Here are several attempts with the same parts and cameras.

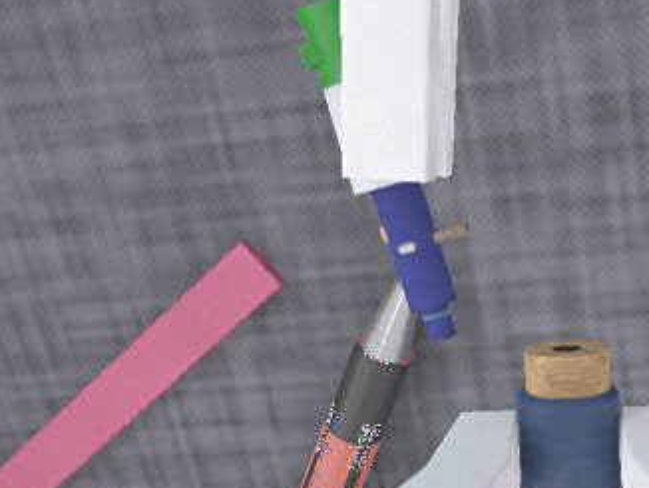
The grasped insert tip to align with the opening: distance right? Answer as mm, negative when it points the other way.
19

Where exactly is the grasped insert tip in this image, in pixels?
(444, 337)

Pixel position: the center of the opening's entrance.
(566, 348)

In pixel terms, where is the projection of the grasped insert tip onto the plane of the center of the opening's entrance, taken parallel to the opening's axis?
(445, 352)

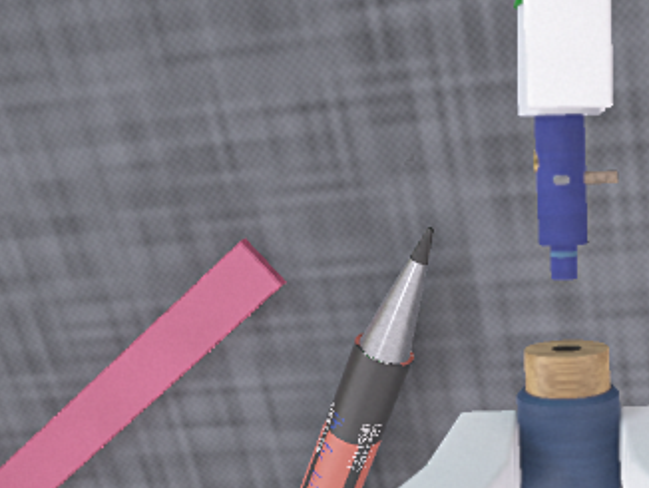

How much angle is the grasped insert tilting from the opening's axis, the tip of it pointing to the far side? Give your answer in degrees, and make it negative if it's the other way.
0

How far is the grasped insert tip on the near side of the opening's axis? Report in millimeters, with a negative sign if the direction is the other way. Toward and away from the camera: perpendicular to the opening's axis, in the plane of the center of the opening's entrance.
0

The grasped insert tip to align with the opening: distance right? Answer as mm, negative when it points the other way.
0

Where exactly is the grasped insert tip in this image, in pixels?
(564, 278)

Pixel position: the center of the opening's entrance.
(566, 348)

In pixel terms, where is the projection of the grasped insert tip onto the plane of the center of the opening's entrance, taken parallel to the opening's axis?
(566, 348)

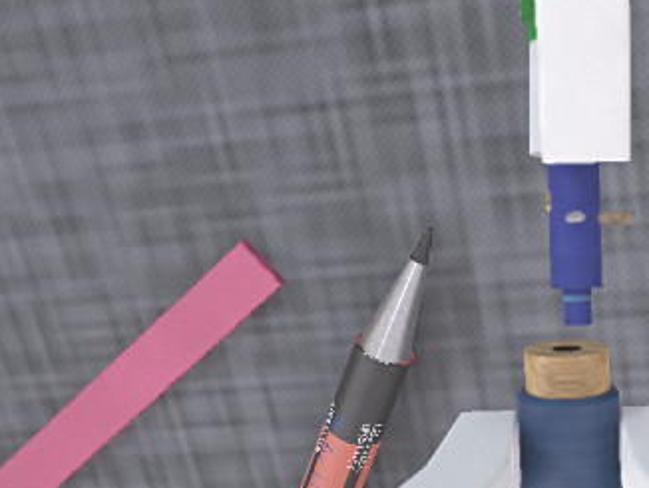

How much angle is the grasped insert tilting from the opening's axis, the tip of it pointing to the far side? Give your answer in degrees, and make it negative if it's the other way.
-7

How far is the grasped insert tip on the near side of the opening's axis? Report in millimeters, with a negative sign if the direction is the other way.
11

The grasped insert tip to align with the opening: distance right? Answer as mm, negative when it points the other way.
-2

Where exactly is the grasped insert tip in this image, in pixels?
(578, 324)

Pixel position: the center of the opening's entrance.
(566, 348)

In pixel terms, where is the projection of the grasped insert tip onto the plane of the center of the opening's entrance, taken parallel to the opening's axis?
(579, 362)

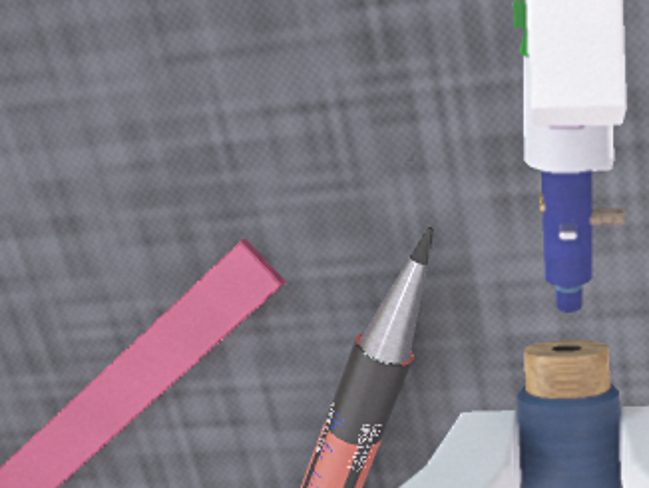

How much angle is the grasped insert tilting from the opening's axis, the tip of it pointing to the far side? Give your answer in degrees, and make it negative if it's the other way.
19

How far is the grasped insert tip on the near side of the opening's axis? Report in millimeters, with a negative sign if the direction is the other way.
-3

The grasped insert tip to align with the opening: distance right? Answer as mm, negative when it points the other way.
-1

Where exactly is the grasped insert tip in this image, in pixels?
(569, 306)

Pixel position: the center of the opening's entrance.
(566, 348)

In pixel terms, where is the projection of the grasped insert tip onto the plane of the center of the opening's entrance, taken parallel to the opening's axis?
(570, 344)

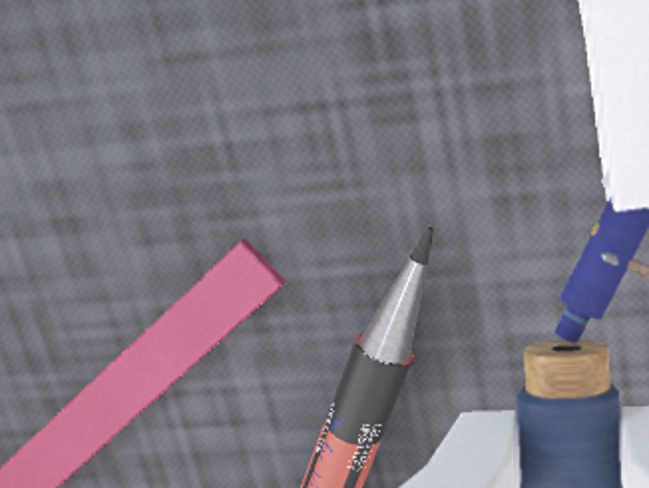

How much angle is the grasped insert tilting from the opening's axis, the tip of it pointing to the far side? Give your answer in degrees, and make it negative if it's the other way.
2

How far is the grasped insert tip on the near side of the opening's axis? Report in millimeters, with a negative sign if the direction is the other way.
-3

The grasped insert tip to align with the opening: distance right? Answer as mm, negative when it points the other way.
0

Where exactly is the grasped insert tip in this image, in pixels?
(565, 337)

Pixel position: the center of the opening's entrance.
(566, 348)

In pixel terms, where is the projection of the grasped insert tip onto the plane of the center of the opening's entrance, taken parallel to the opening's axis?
(565, 344)

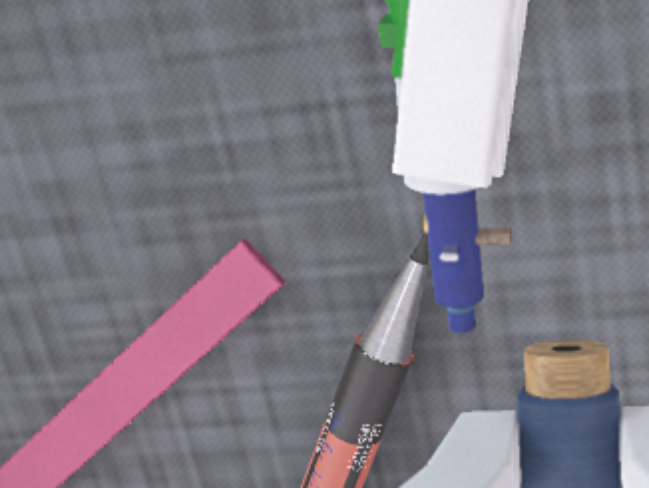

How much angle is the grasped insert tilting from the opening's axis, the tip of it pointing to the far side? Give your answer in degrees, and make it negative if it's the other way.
19

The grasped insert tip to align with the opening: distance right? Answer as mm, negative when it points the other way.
16

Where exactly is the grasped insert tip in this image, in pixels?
(462, 326)

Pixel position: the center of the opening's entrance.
(566, 348)

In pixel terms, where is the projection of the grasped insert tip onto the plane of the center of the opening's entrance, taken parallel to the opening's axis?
(463, 351)

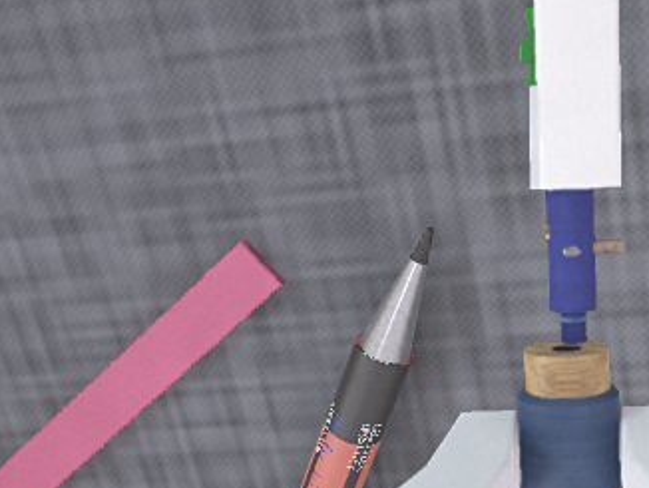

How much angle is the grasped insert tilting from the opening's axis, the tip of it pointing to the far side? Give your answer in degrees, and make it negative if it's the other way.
0

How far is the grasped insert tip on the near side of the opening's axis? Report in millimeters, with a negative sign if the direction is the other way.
-4

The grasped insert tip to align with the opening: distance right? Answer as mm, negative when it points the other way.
-1

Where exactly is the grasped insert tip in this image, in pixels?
(574, 341)

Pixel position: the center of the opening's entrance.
(566, 348)

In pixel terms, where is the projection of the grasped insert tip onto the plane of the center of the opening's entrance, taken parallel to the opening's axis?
(574, 342)

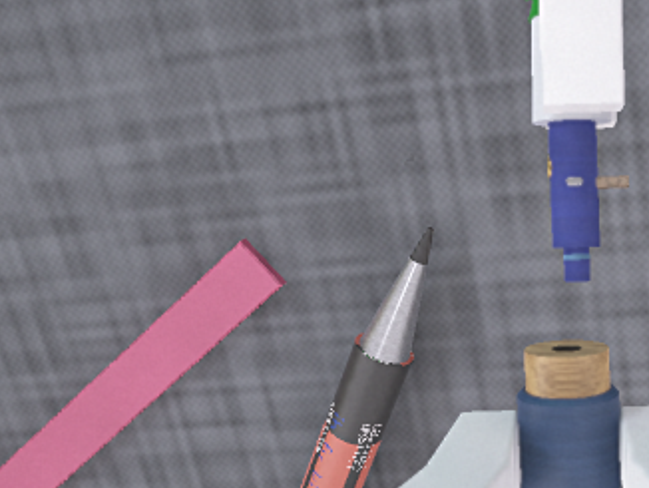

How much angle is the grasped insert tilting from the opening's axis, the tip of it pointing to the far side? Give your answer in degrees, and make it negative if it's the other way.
-5

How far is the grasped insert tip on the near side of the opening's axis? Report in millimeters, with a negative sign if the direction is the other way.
-3

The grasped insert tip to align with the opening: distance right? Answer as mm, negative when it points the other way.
-2

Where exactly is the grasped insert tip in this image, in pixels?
(577, 281)

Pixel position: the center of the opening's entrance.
(566, 348)

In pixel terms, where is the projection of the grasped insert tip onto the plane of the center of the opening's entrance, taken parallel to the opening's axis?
(579, 344)
